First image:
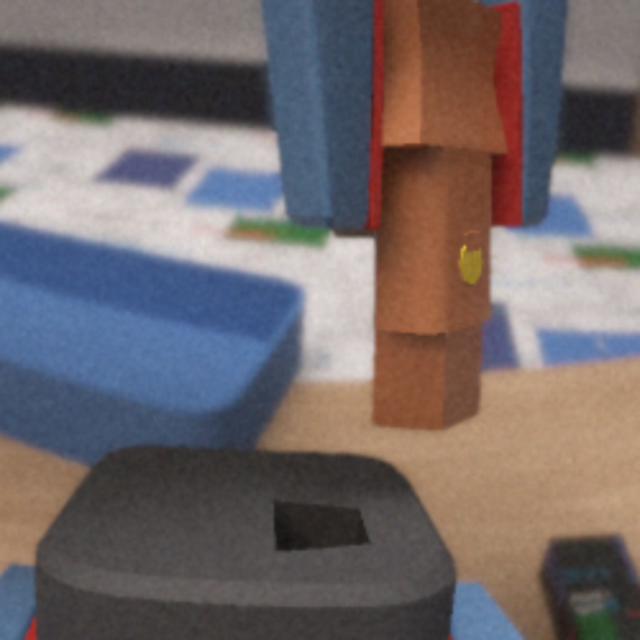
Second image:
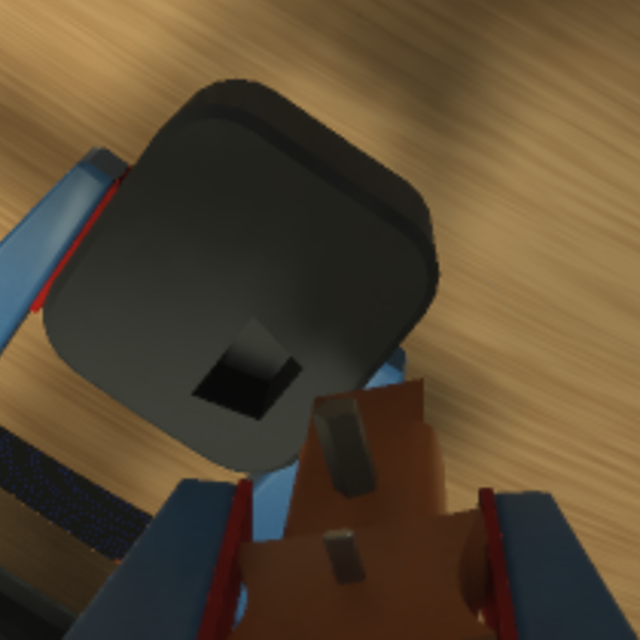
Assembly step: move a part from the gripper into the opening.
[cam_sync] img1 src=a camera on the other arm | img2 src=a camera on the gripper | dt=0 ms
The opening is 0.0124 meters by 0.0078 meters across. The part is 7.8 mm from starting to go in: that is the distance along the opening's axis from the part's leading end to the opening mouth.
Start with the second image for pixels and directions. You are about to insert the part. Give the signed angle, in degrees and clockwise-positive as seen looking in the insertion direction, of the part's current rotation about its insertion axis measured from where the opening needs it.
+42°
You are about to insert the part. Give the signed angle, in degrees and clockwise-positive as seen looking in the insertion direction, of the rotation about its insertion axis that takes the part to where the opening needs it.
-42°
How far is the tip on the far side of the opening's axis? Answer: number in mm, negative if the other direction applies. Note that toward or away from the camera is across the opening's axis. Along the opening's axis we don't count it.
-1.8
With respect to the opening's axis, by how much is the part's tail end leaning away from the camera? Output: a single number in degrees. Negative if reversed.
-1
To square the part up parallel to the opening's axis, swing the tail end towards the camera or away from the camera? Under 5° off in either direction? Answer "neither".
neither
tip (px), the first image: [431, 419]
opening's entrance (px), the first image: [319, 525]
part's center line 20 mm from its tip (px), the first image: [434, 212]
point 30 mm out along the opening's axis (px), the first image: [335, 182]
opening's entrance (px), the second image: [251, 376]
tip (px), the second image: [375, 414]
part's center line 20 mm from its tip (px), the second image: [367, 527]
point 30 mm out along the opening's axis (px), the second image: [205, 540]
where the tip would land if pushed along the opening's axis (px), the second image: [376, 378]
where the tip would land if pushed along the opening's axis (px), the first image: [425, 494]
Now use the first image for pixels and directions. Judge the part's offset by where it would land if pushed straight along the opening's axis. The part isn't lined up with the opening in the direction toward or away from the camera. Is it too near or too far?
Too far
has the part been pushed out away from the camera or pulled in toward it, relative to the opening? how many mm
pushed out away from the camera, 9.4 mm
